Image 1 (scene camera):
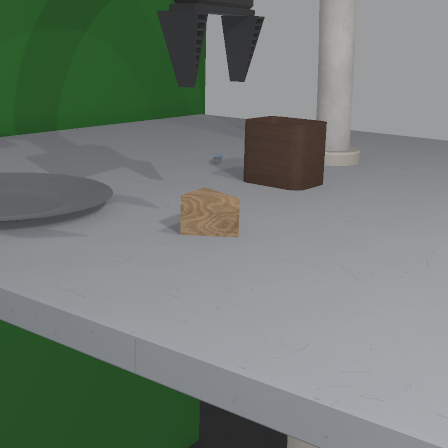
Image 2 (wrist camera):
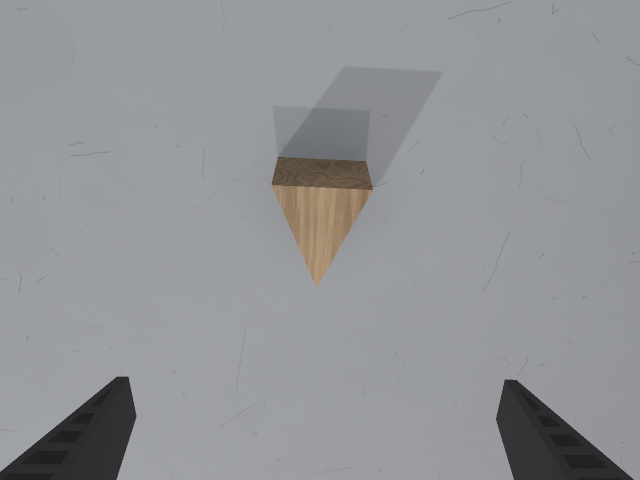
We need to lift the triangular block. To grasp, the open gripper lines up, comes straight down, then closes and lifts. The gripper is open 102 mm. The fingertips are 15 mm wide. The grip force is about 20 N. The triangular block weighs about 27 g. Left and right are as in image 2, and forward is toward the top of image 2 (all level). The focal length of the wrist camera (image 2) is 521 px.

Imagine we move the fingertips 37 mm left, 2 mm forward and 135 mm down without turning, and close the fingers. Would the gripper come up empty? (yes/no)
yes

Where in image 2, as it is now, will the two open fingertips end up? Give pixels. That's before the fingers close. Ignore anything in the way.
(144, 200) and (346, 202)

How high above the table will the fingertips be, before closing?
9 mm
